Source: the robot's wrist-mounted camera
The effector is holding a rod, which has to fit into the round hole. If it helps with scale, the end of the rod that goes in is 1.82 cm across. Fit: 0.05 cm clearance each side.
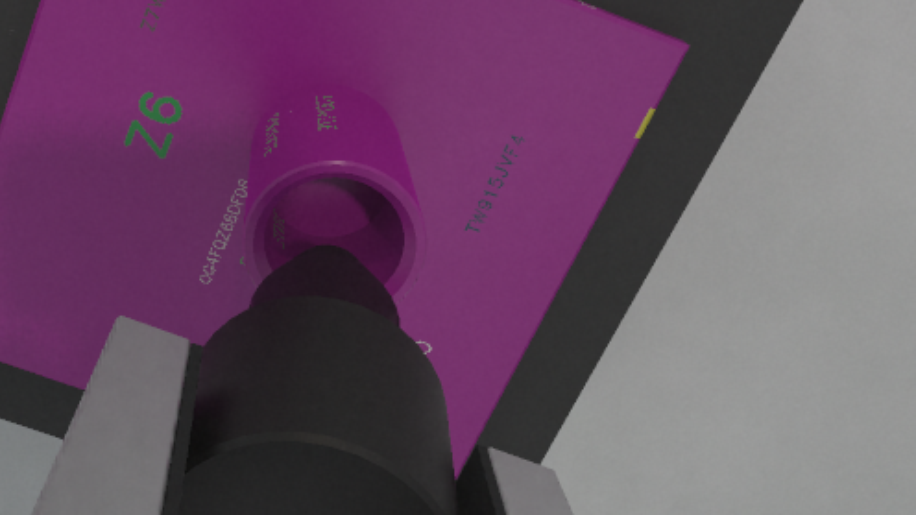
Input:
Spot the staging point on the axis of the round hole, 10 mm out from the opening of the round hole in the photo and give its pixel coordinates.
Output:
(338, 288)
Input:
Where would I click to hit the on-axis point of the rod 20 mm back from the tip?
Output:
(318, 373)
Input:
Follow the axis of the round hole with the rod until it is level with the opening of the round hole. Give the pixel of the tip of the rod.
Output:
(326, 260)
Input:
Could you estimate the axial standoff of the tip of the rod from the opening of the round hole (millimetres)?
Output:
4.6
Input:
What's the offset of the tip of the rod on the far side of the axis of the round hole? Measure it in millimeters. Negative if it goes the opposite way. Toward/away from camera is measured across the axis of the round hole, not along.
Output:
2.0
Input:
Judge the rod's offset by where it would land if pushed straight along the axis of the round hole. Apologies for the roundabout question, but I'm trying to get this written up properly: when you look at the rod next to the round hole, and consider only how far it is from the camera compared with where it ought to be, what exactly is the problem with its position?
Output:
It's too far from the camera
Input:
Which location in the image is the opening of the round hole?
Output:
(334, 247)
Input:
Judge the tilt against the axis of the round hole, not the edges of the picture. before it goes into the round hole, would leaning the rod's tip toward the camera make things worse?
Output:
no
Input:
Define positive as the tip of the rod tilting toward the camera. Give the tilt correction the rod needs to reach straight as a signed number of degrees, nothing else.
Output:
3
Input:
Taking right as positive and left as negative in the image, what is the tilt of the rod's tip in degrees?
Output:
5°
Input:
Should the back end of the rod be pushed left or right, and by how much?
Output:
Right, 5°
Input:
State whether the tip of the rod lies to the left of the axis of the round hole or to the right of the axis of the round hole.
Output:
Left
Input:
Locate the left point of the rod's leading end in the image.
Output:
(289, 280)
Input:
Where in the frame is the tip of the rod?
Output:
(327, 279)
